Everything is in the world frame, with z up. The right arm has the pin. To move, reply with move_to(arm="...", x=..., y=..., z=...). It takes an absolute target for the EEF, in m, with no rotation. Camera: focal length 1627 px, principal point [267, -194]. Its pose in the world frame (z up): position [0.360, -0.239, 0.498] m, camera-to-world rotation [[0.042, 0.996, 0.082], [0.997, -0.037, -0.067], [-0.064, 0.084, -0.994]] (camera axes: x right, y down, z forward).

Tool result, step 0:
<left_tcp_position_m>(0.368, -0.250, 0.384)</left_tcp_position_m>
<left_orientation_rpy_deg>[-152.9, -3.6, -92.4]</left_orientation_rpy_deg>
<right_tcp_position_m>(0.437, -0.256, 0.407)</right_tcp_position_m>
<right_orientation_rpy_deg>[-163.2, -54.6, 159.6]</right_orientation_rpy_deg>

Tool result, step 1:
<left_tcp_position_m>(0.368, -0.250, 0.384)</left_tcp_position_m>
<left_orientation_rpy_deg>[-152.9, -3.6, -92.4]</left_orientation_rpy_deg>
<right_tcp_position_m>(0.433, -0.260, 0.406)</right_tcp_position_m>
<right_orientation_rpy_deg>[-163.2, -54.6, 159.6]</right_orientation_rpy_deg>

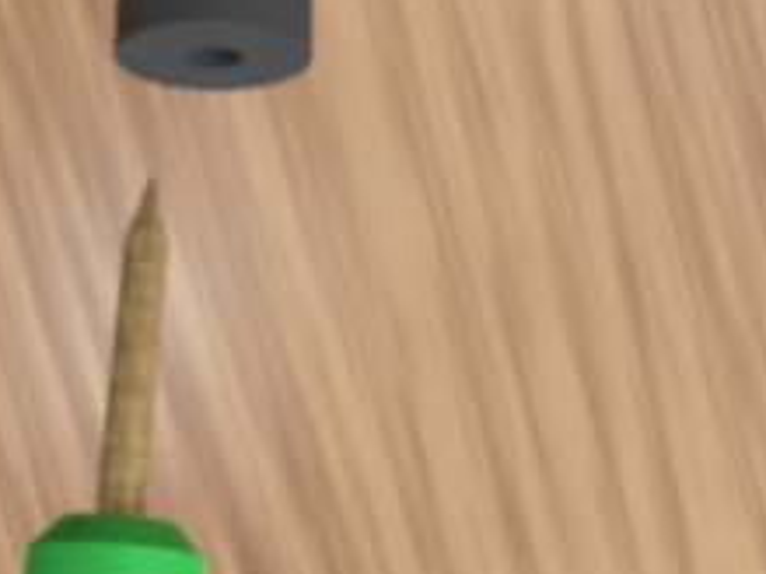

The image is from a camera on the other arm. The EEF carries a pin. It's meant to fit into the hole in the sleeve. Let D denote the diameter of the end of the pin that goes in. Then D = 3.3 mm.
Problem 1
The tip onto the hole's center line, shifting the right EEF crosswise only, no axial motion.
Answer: move_to(arm="right", x=0.423, y=-0.254, z=0.421)
